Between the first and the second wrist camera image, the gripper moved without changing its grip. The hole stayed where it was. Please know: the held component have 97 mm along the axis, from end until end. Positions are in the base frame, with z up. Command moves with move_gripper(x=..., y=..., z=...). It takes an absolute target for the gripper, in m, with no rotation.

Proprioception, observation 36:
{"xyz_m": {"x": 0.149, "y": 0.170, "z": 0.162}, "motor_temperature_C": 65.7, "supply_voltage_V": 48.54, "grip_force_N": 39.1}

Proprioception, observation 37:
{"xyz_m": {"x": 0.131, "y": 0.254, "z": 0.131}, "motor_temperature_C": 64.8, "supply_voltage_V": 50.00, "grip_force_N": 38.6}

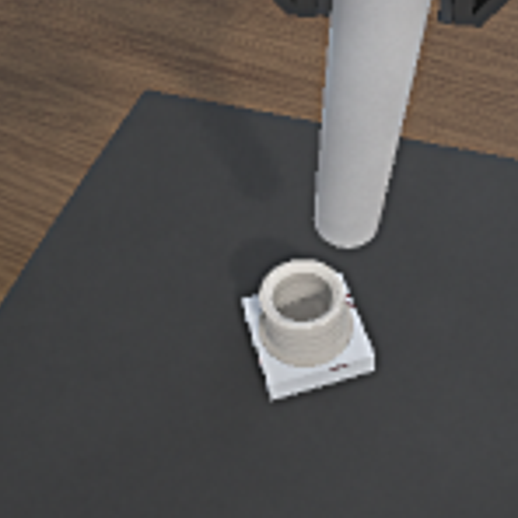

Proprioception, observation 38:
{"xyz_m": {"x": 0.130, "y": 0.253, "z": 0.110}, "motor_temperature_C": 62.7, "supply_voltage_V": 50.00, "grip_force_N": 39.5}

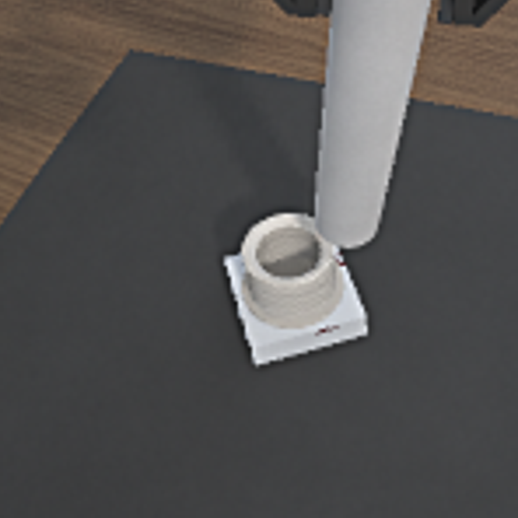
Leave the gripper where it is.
move_gripper(x=0.130, y=0.253, z=0.110)
